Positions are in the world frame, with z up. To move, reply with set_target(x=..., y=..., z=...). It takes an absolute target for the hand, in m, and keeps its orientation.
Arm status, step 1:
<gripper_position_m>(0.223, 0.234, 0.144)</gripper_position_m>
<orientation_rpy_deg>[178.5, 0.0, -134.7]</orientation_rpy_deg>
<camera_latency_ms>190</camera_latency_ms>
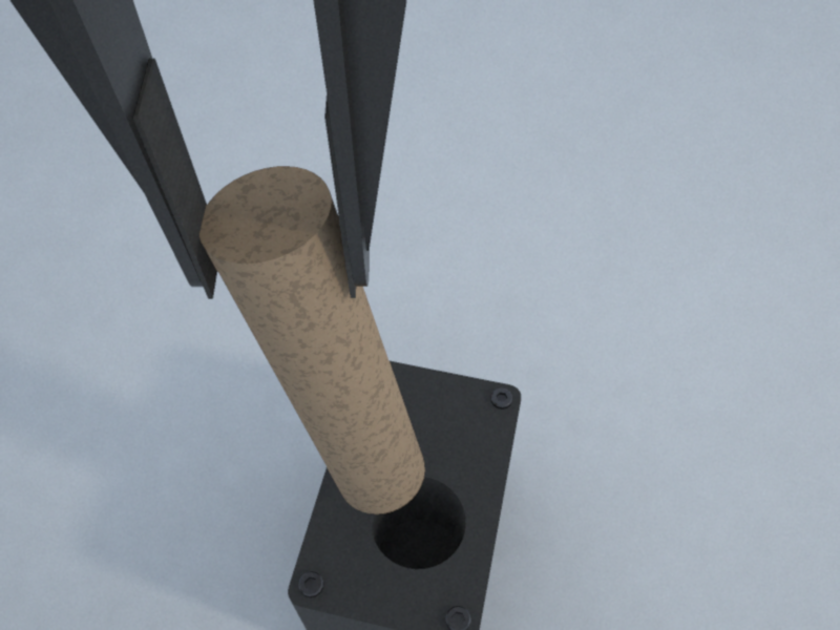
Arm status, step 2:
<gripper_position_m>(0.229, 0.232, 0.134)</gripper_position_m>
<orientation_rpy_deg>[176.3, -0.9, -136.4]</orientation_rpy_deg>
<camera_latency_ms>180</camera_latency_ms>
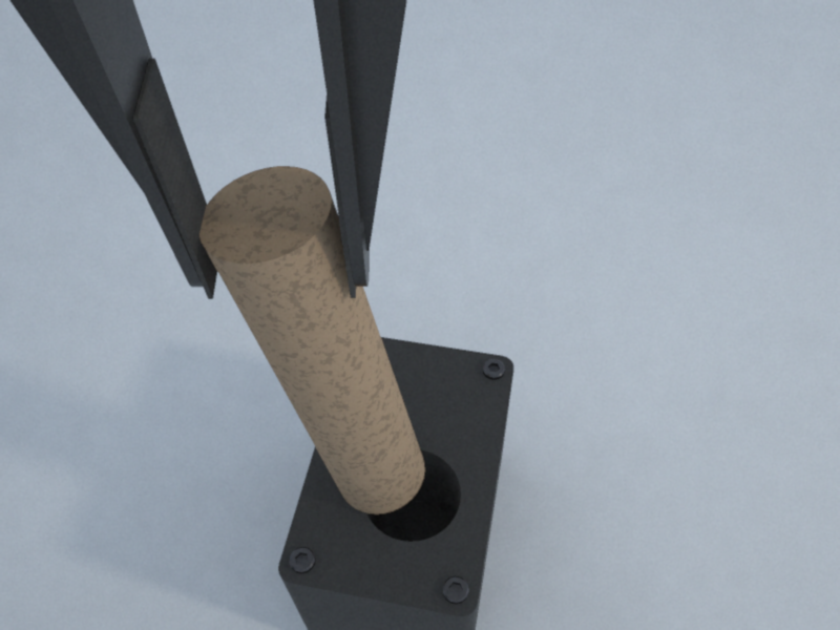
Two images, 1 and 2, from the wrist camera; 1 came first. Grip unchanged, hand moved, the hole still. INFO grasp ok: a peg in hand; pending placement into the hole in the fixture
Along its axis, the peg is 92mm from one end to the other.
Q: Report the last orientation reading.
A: [176.3, -0.9, -136.4]
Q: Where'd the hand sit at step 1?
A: (0.223, 0.234, 0.144)
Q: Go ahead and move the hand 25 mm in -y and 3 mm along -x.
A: set_target(x=0.226, y=0.207, z=0.134)
